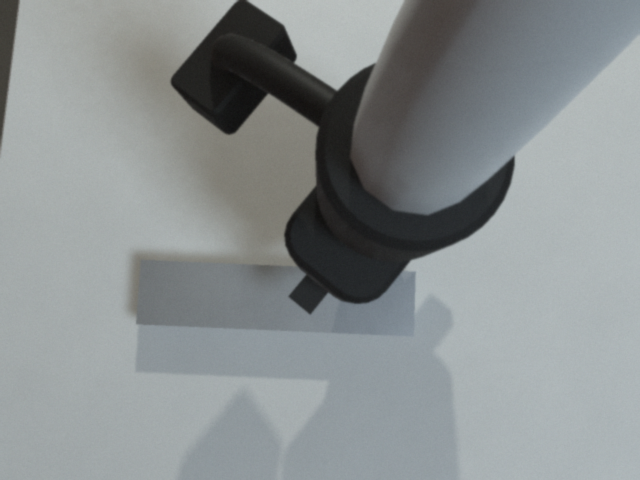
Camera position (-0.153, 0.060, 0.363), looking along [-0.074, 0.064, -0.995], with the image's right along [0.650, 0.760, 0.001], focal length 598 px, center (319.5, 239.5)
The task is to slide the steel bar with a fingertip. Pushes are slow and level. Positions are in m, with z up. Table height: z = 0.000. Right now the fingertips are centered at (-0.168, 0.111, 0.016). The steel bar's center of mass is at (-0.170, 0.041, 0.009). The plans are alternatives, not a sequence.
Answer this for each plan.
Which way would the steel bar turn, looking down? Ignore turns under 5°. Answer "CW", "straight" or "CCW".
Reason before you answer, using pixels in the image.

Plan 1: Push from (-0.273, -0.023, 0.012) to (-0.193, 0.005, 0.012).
Center of mass: (277, 297)
Path: (81, 235) to (204, 308)
Looking along the push, its line passes 0.026 m right of the center of mass.
Pushing on the right turns it counterclockwise.
Answer: CCW

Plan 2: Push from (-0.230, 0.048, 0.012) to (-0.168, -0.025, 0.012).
Center of mass: (277, 297)
Path: (220, 212) to (191, 374)
Looking along the push, its line passes 0.042 m right of the center of mass.
Pushing on the right turns it counterclockwise.
Answer: CCW

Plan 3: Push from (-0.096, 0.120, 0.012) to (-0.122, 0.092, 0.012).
Center of mass: (277, 297)
Path: (461, 305) to (396, 303)
The line of the push goes through the center of mass.
That leaves almost no lever to turn it.
Answer: straight

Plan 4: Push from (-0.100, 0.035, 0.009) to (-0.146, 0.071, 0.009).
Center of mass: (277, 297)
Path: (347, 395) to (342, 295)
Looking along the push, its line passes 0.038 m right of the center of mass.
Pushing on the right turns it counterclockwise.
Answer: CCW

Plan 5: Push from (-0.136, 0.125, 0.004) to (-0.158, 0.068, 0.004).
Center of mass: (277, 297)
Path: (421, 249) to (324, 283)
Looking along the push, its line passes 0.001 m left of the center of mass.
The fingertip meets that side 69° from head-on, so it slides along it, and the force ends up left of the center of mass.
That turns it clockwise.
Answer: CW
